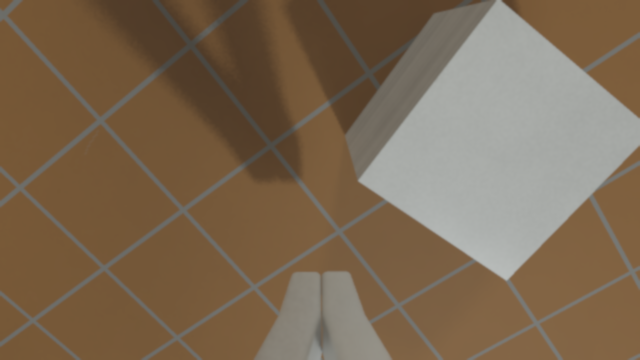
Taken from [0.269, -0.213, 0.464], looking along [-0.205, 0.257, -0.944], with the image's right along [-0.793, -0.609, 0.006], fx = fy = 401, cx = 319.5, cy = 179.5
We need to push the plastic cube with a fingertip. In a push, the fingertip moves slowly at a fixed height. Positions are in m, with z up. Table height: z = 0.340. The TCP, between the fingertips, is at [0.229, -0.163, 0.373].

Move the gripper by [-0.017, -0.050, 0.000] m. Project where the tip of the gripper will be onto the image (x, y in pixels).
[501, 191]

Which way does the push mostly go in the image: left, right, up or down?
right

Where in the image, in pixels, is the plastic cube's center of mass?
[466, 133]

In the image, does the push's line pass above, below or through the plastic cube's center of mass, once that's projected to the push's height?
Below it

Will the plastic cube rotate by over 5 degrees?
Yes.

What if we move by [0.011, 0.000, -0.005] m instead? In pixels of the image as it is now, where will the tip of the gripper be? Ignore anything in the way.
[288, 262]

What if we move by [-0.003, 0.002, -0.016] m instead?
[323, 272]

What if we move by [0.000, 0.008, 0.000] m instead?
[303, 313]
